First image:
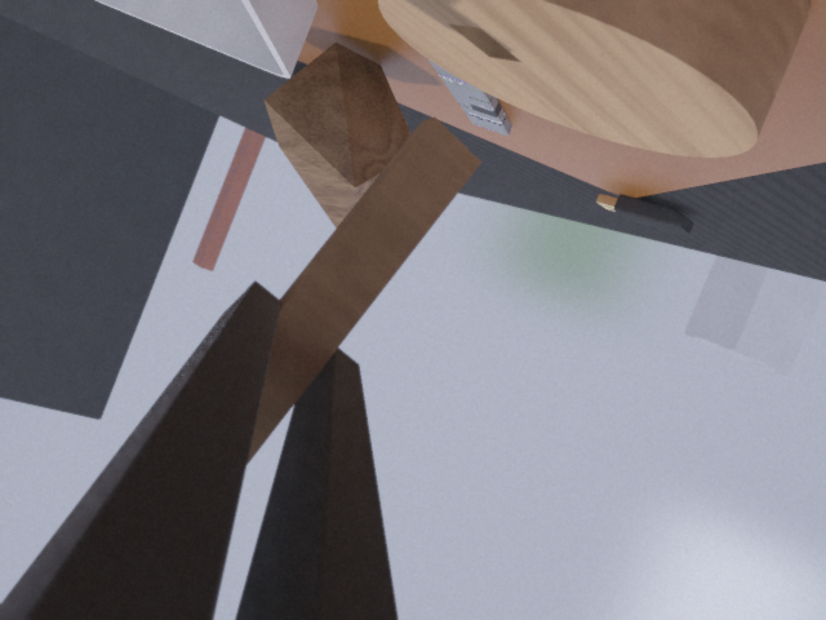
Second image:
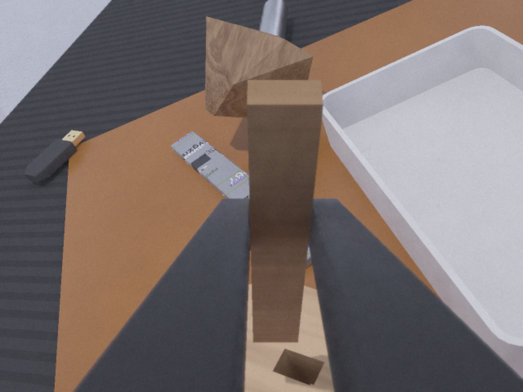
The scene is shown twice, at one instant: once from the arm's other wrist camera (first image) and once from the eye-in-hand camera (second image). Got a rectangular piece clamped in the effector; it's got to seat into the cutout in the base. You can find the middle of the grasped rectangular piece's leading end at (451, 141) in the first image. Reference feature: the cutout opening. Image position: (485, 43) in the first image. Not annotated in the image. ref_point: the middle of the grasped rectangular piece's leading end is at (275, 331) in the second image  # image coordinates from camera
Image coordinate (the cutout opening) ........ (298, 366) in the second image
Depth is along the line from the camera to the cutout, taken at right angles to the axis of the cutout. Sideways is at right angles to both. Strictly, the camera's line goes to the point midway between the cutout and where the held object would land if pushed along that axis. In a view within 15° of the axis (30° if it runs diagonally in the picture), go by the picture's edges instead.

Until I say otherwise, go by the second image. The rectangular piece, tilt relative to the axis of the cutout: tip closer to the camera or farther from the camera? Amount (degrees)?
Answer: farther, 13°
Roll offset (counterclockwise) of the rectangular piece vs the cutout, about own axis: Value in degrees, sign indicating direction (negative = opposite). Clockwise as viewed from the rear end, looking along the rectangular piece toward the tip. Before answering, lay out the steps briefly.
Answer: Across its tip, its midline runs from (253, 331) to (297, 331)
Matched to the cutout, that would run from (255, 321) to (295, 341)
So it's rolled about 29° counterclockwise
So: 29
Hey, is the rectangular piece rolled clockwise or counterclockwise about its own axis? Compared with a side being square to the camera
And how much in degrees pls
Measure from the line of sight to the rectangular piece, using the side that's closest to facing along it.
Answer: counterclockwise, 3°
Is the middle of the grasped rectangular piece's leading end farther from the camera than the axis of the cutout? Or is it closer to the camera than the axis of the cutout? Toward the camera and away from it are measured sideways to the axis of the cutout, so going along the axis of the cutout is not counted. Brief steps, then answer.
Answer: The second image: tip at (275, 331), cutout at (298, 366)
The first image: tip at (451, 141), cutout at (485, 43)
Let g be the gap along the axis, d the offset away from the second image's camera, and s the offset to the right in the second image
s ≈ -1.1 mm
In the second image it looks 12.0 mm out along the axis: 0.55 g + 0.84 d = 12.0
In the first image it looks 19.9 mm out along the axis: 0.97 g + 0.26 d + 0.03 s = 19.9
Solving: g = 20.3 mm, d = 1.0 mm
So: farther
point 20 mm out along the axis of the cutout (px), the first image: (447, 137)
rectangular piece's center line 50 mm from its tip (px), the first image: (297, 337)
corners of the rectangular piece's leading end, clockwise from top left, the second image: (253, 321), (297, 321), (298, 342), (252, 342)
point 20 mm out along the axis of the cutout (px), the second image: (280, 332)
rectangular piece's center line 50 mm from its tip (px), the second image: (279, 228)
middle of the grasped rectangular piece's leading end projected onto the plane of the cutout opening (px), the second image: (294, 366)
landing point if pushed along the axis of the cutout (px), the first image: (490, 46)
